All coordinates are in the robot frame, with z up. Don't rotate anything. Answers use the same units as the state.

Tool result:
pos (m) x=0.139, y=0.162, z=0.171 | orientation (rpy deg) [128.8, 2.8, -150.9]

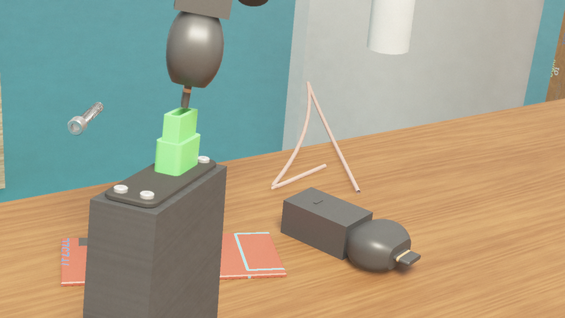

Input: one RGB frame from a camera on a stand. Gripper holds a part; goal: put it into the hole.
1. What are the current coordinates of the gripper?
x=0.139, y=0.162, z=0.171
